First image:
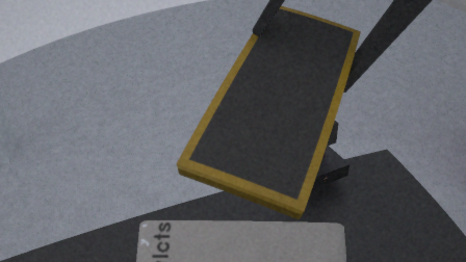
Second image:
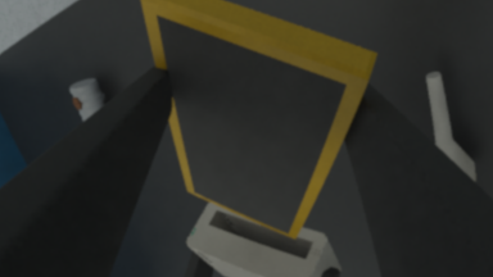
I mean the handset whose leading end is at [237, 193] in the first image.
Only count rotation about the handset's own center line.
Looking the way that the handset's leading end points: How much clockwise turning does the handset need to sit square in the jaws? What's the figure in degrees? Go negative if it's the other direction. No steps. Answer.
-22
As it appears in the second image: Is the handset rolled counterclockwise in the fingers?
No
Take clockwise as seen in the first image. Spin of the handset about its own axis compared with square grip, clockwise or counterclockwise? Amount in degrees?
22 deg counterclockwise
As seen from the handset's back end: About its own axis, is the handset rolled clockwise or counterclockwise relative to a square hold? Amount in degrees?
22 deg clockwise
